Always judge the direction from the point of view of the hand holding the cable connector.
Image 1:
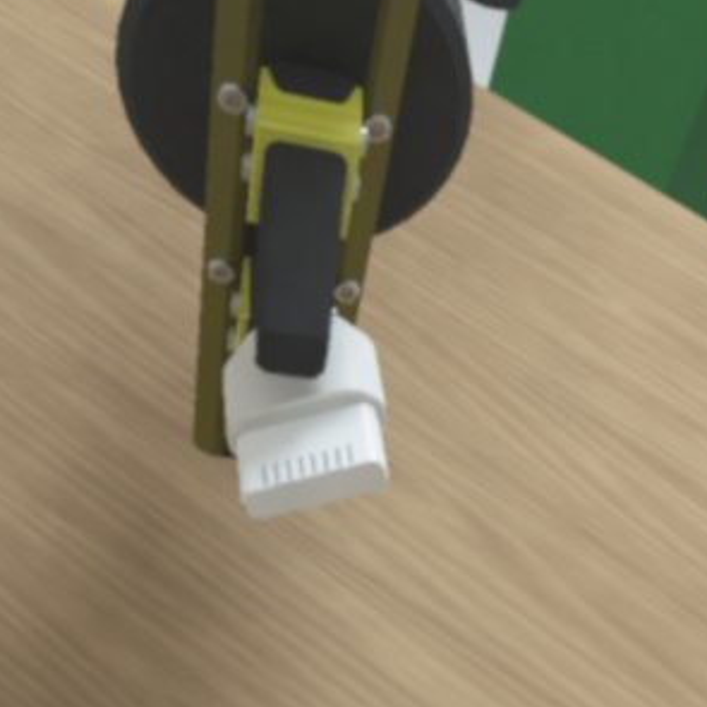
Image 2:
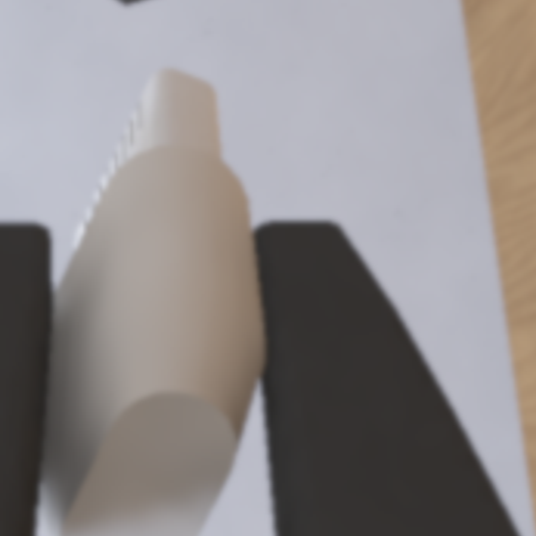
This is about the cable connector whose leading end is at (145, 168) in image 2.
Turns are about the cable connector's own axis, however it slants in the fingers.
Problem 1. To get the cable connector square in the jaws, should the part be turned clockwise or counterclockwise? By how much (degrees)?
24.1° counterclockwise

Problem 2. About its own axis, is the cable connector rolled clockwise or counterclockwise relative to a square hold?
Clockwise
